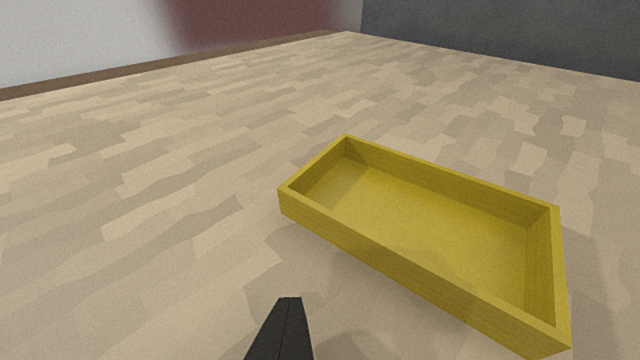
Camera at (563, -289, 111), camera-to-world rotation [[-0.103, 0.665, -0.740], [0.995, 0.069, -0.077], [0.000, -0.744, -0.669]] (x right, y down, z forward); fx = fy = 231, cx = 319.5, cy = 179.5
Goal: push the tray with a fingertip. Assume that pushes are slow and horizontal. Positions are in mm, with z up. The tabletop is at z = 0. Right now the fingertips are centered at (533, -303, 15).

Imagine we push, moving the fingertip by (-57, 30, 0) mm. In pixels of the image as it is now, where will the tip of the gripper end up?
(365, 206)

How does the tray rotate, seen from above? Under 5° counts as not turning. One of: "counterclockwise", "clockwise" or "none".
clockwise

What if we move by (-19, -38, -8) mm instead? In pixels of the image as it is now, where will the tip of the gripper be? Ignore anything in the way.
(221, 268)

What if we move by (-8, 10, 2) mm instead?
(320, 293)

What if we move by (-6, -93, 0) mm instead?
(80, 274)

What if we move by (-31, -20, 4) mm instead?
(261, 233)

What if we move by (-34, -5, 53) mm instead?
(282, 145)

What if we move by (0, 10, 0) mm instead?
(317, 316)

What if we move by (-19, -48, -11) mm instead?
(202, 268)
